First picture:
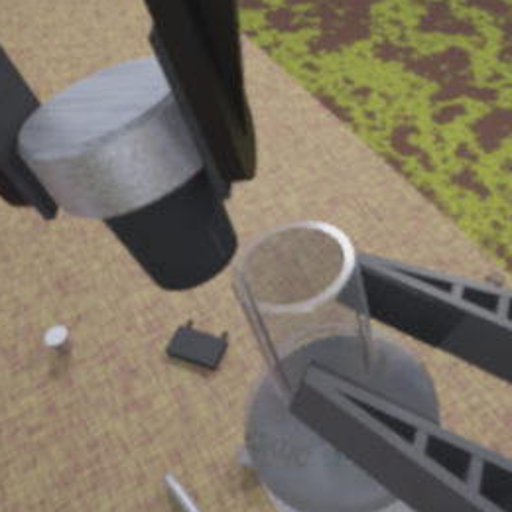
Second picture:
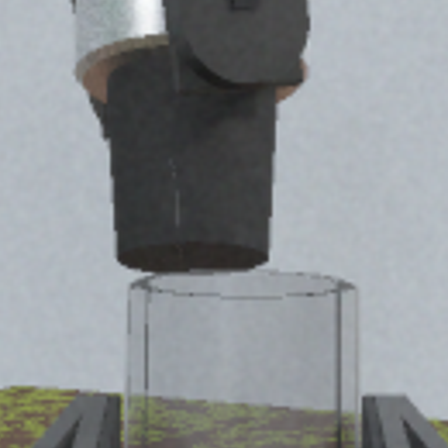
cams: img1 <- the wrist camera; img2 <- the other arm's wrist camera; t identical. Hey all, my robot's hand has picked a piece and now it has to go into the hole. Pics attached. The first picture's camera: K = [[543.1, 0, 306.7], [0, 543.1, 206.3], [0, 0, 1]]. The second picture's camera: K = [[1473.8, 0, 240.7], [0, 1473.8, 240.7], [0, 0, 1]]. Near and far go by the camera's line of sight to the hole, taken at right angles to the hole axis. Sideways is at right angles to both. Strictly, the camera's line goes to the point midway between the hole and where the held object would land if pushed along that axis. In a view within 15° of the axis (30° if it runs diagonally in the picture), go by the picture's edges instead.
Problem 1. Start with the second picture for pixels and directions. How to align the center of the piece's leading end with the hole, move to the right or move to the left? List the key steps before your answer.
Tip at [192, 259], hole at [243, 285]
Gap along the axis ≈ 5.0 mm
Pushed straight in, it lands at [192, 302]
Its miss has a component of 51.1 px to the left
Scale that way ≈ 8.99 px/mm
Offset = 51.1 / 8.99 = 5.7 mm
So: Right
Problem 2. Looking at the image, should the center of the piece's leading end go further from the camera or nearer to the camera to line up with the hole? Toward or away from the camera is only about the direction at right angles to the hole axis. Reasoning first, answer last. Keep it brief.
The second picture: tip at [192, 259], hole at [243, 285]
The first picture: tip at [194, 255], hole at [292, 263]
Let g be the gap along the axis, d the offset away from the second picture's camera, and s the offset to the right in the second picture
s ≈ -5.7 mm
In the second picture it looks 2.9 mm out along the axis: 0.99 g - 0.12 d = 2.9
In the first picture it looks -17.4 mm across the axis (right is positive): -0.82 d + 0.57 s = -17.4
Solving: g = 5.0 mm, d = 17.3 mm
So: Nearer
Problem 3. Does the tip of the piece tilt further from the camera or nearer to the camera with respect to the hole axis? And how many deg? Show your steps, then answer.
Tip at [192, 259]
20 mm back along its center line: [192, 97]
If it were straight, that would be at [195, 93]
The difference has a component of 3.4 px further from the camera
At about 2.07 px/mm, that's 3.4 / 2.07 = 1.6 mm
Its back end leans asin(1.6 / 20) = 5° that way, so its tip points nearer to the camera
So: 5° nearer
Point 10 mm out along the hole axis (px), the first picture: [280, 225]
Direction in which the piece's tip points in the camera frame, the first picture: [0.29, 0.75, 0.60]
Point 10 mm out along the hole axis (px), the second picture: [244, 191]
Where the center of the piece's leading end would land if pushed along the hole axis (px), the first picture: [203, 273]
